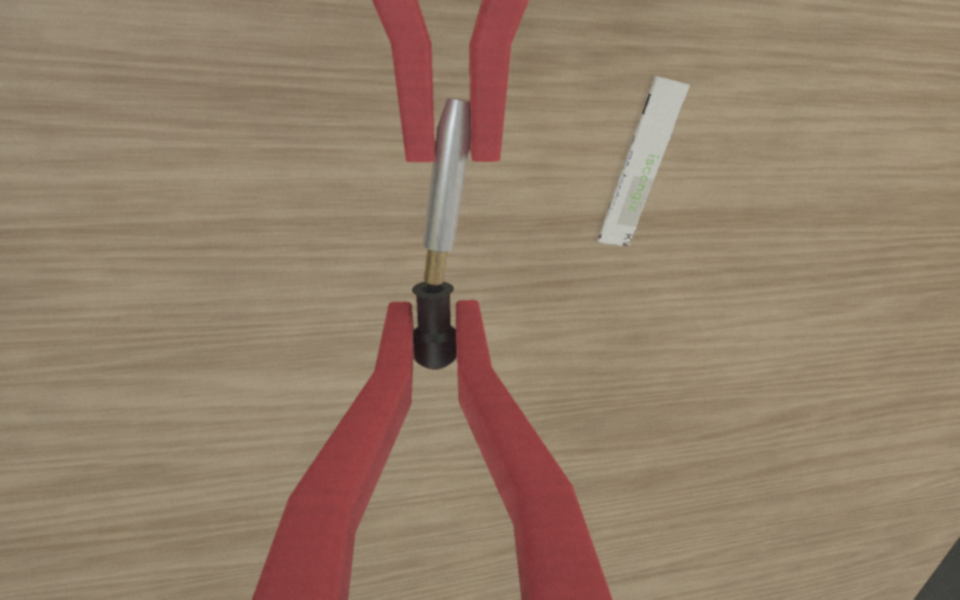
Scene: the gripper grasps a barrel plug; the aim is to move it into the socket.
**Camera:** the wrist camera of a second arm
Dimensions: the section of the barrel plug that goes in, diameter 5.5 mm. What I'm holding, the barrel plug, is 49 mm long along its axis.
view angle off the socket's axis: 65°
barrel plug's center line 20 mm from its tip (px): x=442, y=213
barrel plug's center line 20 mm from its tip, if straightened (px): x=430, y=213
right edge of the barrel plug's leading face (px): x=439, y=283
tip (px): x=432, y=283
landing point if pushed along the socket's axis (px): x=433, y=291
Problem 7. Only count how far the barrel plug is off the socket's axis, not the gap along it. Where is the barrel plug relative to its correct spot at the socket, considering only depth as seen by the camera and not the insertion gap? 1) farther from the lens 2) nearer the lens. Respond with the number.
2
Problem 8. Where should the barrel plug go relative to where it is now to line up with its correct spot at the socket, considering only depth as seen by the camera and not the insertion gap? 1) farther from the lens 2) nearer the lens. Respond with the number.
1
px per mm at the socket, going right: 3.6
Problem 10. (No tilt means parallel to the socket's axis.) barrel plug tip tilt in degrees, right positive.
-9
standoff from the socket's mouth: 3 mm
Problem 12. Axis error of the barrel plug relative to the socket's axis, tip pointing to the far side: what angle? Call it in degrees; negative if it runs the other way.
-1
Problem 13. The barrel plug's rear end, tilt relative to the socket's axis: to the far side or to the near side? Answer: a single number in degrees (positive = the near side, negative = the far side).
-1
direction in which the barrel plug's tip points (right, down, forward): [-0.16, 0.90, 0.41]
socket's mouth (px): x=432, y=289
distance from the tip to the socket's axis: 2 mm
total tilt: 9°
